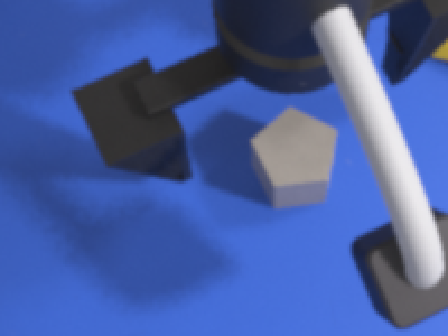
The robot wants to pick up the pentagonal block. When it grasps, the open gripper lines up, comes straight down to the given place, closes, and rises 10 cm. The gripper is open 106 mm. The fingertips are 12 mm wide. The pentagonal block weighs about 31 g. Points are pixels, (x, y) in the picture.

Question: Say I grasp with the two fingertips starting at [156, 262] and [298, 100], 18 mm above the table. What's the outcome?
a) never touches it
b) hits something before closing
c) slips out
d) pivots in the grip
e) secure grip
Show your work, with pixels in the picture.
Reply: Way in: clear.
The fingers overlap it by 13 mm from their tips.
They meet a corner or a slope.
That's too steep for friction to hold.
Answer: c
